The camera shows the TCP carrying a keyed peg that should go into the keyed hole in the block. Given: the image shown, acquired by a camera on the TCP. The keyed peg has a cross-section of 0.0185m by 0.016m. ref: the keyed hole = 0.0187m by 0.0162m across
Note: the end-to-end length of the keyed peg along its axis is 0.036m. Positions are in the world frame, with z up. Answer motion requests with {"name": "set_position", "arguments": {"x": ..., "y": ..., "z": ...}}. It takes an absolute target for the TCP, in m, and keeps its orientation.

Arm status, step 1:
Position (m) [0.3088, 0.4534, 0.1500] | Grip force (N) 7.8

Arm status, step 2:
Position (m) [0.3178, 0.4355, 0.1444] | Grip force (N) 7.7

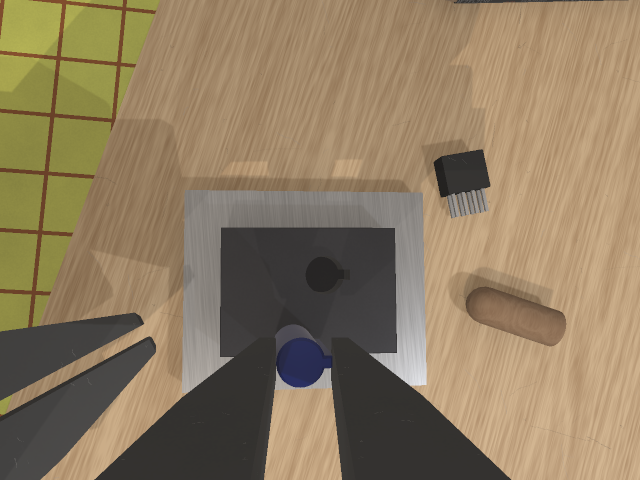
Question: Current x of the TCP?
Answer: 0.3178
